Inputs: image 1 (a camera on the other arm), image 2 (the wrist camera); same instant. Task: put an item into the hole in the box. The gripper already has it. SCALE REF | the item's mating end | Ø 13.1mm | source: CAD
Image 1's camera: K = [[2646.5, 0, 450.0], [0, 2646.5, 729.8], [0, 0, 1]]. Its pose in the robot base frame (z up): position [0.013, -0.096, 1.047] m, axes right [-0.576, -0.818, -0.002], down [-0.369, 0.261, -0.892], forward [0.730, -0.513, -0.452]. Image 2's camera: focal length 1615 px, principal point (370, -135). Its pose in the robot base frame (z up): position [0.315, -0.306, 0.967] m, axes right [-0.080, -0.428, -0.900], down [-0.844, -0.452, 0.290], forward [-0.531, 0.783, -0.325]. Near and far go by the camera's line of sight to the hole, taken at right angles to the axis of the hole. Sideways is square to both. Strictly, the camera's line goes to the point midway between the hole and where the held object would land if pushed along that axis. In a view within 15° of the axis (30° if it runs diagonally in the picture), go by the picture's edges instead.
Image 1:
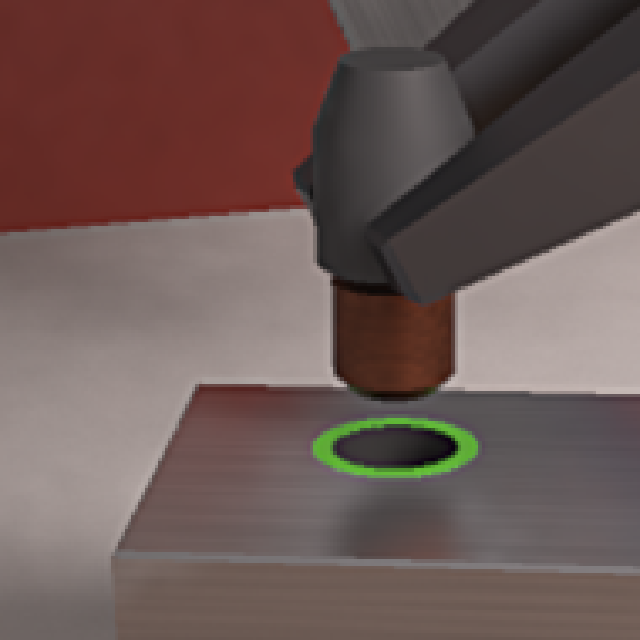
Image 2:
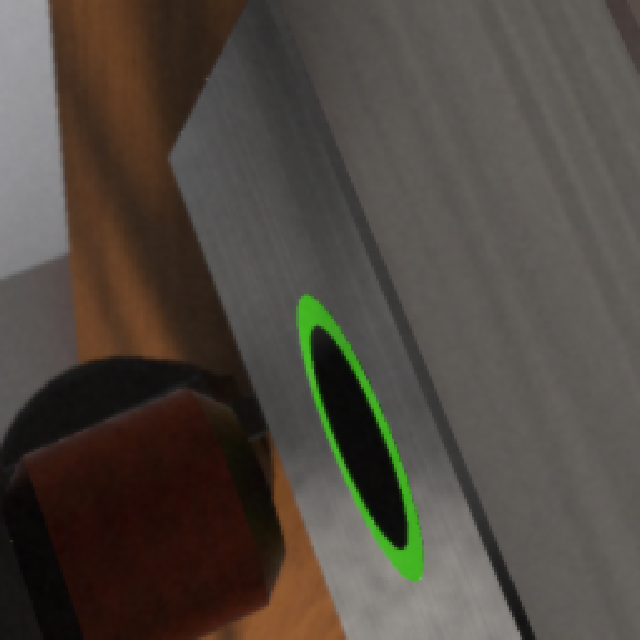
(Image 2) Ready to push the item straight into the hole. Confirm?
Yes. It's lined up and straight, so guide it straight in.
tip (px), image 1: (394, 387)
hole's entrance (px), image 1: (395, 447)
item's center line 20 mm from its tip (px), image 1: (393, 202)
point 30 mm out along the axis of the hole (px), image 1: (392, 171)
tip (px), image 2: (254, 481)
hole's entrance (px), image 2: (357, 435)
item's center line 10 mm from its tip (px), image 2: (93, 554)
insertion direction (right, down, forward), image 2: [0.90, -0.29, 0.33]
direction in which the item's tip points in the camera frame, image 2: [0.90, -0.29, 0.32]
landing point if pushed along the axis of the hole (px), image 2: (357, 435)
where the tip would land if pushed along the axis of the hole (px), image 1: (395, 447)
